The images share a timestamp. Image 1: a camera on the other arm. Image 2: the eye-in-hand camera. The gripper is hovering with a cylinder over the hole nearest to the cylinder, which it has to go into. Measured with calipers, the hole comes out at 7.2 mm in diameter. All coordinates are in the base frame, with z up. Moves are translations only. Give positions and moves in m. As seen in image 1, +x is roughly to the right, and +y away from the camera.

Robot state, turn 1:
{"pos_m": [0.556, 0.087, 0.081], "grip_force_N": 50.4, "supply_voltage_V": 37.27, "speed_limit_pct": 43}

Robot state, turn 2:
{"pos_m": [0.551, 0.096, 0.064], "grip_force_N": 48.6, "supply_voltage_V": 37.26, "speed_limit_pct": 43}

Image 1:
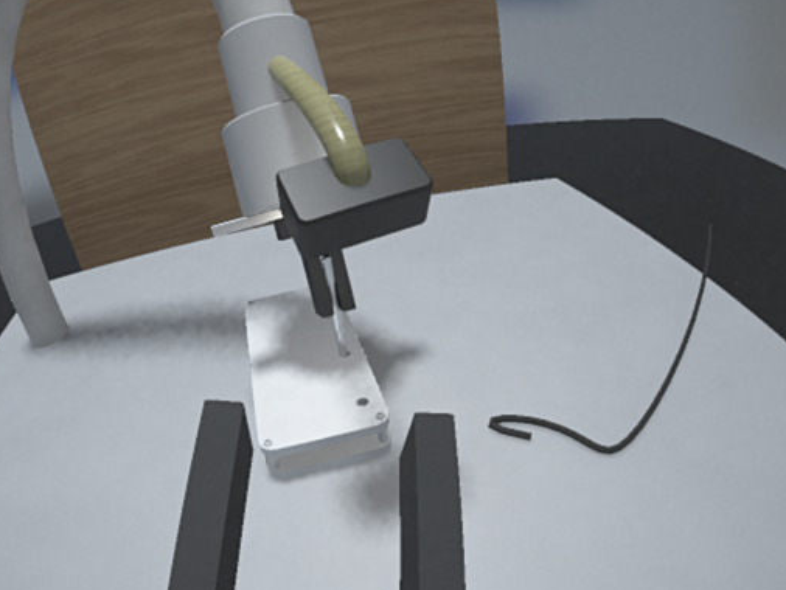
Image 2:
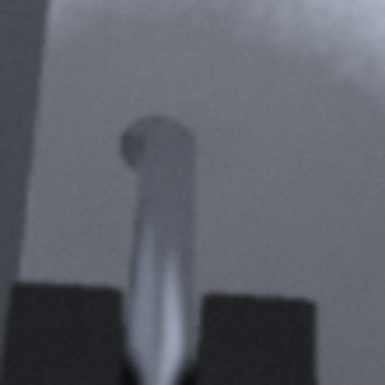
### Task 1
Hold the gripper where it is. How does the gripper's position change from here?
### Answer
[0.000, 0.000, 0.000]

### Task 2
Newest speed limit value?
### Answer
43%

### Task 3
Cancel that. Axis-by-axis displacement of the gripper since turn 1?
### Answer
[-0.005, 0.009, -0.017]

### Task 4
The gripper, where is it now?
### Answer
[0.551, 0.096, 0.064]
